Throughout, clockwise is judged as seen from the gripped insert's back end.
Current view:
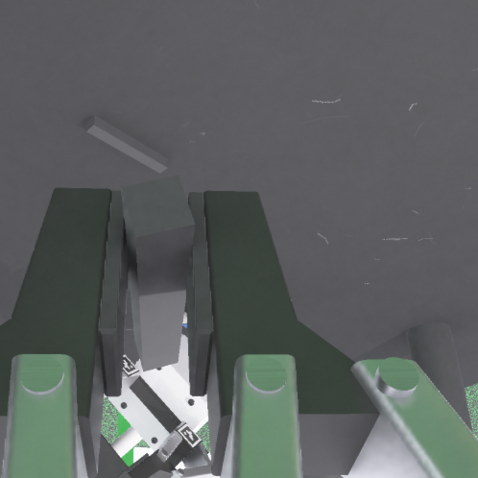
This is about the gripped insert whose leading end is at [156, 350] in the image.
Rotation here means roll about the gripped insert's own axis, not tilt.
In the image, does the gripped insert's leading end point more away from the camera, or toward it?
Away
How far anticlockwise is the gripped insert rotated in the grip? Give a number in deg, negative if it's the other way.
+16
